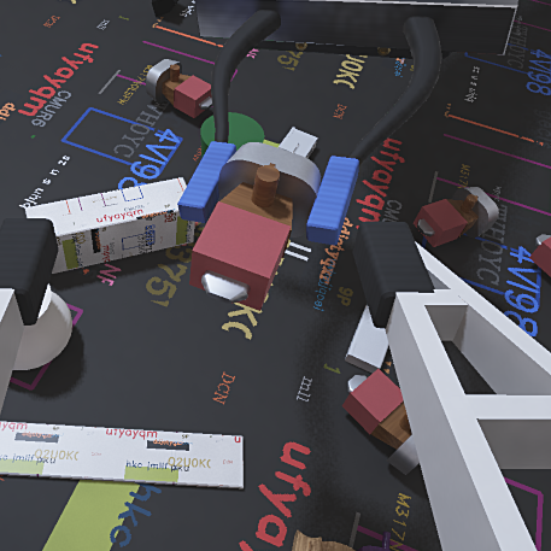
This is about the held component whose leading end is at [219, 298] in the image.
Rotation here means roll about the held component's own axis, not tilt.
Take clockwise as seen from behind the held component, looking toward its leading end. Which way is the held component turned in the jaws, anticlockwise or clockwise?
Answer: anticlockwise

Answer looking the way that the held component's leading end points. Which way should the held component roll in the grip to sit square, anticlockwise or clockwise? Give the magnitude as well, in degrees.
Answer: clockwise, 13°
